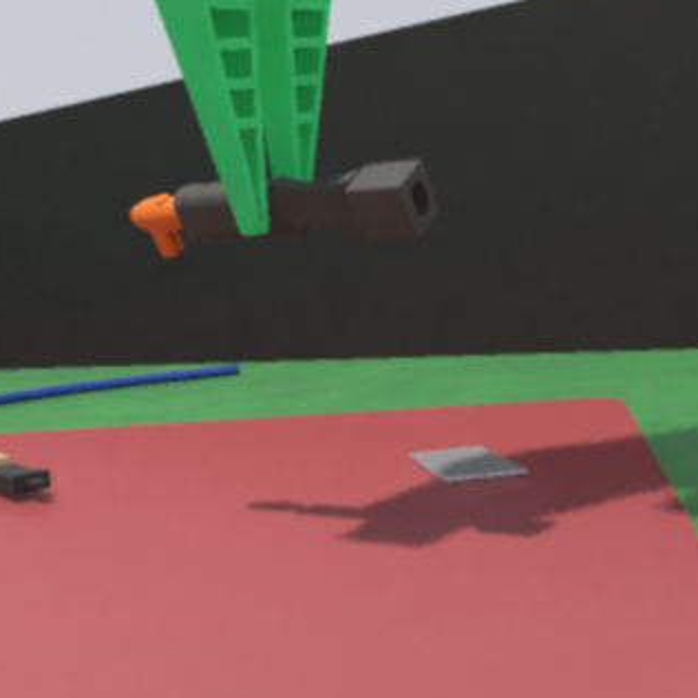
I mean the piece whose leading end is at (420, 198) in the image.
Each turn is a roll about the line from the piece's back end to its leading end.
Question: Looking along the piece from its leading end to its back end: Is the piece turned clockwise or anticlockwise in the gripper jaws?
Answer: anticlockwise
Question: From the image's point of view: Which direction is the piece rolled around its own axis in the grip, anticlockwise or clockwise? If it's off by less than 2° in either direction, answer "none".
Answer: anticlockwise
